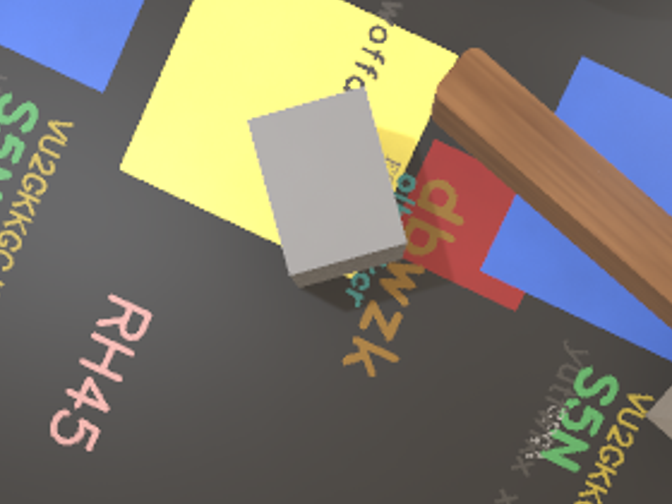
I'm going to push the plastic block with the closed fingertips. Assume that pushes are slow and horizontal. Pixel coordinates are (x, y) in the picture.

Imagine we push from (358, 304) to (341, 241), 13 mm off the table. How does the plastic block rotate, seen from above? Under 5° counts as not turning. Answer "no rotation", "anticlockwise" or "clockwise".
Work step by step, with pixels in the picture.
In the picture, it goes mostly up.
The center of mass is at (329, 194). Projected to the push's height, it's at (330, 198).
The push's line passes through the center of mass.
Pushing up, through the center of mass, slides it with almost no turn.
Answer: no rotation
